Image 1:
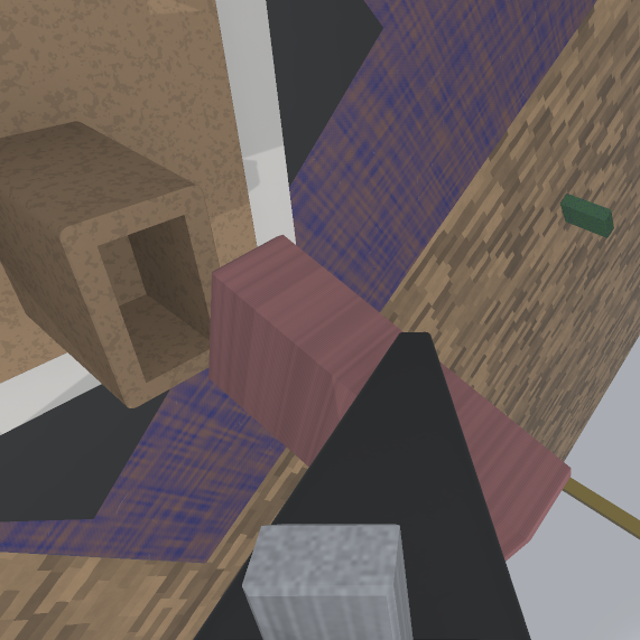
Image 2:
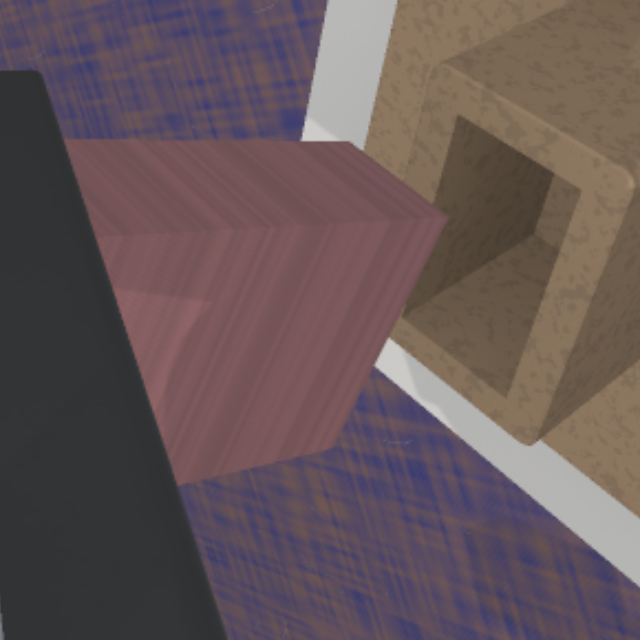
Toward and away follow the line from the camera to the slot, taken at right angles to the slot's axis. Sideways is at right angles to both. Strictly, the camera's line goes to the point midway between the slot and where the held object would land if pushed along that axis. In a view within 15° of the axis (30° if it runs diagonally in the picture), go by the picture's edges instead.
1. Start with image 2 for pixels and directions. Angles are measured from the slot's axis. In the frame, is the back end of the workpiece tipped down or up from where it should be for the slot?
up

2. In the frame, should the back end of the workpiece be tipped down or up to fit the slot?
down

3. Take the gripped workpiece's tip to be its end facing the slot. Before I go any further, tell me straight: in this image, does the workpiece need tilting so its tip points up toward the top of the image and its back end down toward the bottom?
Yes

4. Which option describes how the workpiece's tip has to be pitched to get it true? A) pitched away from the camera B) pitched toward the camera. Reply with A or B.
B

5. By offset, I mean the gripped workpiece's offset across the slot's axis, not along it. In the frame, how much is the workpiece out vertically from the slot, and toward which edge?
5.9 mm, toward the top edge

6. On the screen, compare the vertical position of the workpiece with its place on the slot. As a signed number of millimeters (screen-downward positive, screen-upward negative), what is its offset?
-5.9 mm

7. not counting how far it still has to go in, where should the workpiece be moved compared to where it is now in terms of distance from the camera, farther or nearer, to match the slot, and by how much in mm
nearer, 7.2 mm

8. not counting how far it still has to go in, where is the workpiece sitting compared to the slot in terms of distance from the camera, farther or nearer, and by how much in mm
farther, 7.2 mm
